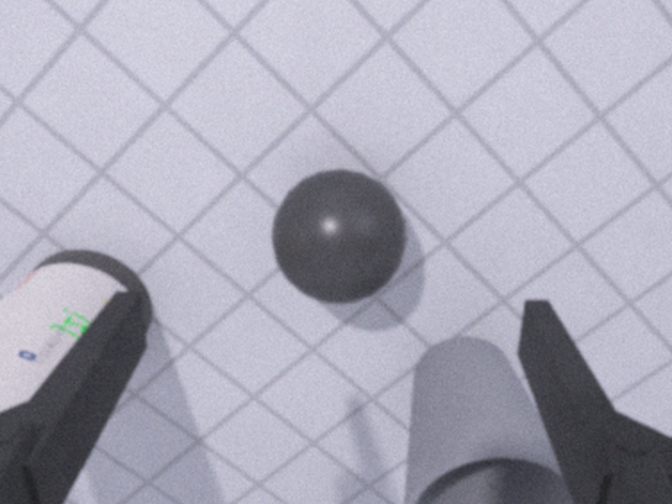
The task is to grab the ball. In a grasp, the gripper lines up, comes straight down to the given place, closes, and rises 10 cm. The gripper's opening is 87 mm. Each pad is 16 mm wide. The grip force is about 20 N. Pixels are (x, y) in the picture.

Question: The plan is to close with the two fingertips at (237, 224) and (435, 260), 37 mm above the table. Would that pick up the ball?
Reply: Yes
